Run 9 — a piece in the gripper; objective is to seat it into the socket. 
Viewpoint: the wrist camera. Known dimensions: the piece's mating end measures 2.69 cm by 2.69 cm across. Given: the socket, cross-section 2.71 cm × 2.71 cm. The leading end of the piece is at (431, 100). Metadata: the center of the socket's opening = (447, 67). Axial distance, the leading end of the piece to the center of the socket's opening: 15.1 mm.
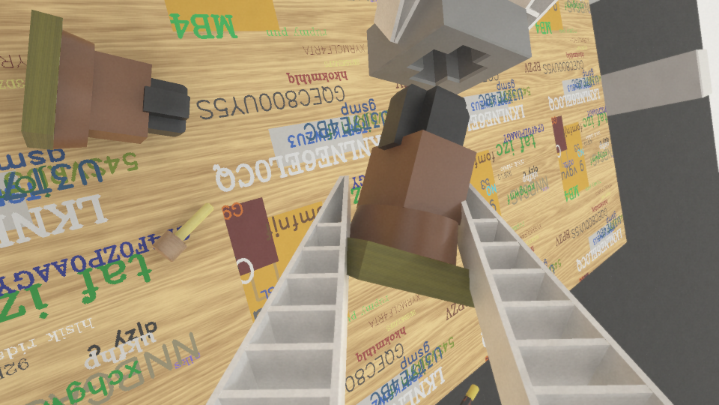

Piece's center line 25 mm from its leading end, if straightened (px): (436, 166)
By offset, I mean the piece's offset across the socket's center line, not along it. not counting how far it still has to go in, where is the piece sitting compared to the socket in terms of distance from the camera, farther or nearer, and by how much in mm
nearer, 6.5 mm
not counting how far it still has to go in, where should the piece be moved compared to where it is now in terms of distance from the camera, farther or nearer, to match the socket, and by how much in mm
farther, 6.5 mm
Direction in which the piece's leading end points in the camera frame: [0.26, -0.96, 0.13]
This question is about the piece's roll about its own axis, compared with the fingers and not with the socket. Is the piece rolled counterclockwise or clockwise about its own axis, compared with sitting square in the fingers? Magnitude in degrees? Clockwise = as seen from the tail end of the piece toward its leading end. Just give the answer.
25° clockwise
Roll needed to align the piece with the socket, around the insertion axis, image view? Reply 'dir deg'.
cw 10
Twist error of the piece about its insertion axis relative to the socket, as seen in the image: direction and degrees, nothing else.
counterclockwise 10°
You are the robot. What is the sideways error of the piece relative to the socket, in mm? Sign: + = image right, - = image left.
-7.0 mm
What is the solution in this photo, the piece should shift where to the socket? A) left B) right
B
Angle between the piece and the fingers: 48°
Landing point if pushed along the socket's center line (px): (428, 62)
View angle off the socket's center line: 64°
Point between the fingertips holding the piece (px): (399, 191)
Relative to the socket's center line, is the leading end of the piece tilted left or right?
Right
